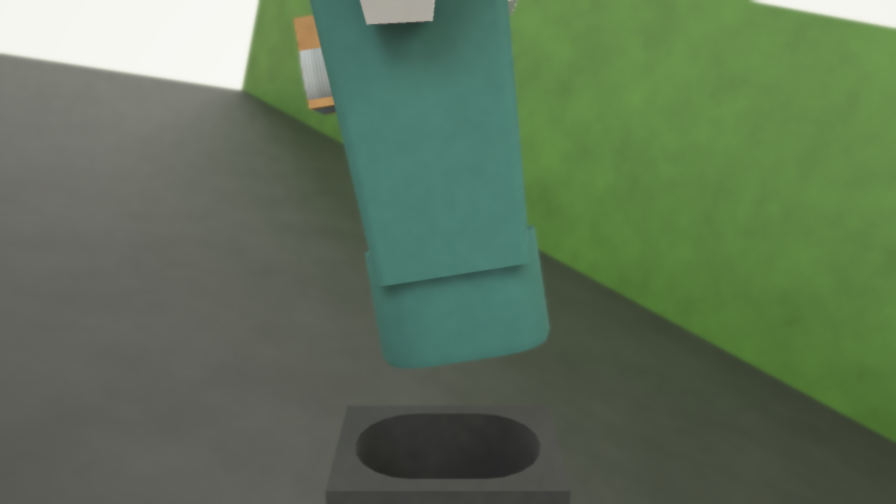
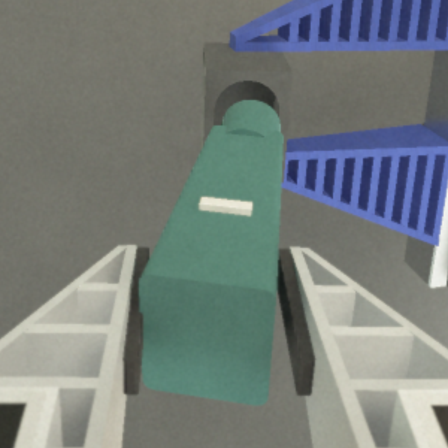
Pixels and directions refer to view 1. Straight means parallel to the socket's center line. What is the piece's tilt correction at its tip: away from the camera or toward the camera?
The tip needs 11° away from the camera.

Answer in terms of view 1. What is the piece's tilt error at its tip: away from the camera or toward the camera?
The tip is off by 11° toward the camera.

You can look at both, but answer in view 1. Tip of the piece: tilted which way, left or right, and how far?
9° to the right

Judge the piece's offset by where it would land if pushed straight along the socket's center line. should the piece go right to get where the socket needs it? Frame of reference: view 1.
no
